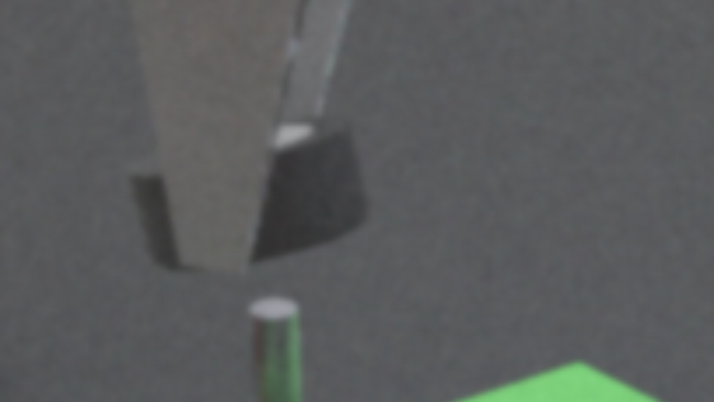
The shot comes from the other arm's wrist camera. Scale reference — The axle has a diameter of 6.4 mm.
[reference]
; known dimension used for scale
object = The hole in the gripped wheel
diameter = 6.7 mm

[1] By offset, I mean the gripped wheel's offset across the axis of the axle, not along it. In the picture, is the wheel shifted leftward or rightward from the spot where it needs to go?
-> It's shifted leftward.
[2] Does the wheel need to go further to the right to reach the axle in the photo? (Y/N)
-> Y
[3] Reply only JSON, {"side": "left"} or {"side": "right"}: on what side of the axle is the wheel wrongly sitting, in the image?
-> {"side": "left"}
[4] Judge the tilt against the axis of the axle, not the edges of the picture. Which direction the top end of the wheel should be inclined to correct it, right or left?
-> It should be inclined to the right.
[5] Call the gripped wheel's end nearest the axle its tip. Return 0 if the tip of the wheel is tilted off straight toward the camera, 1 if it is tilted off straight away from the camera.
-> 0
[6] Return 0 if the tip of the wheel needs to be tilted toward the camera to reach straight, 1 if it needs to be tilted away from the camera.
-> 1
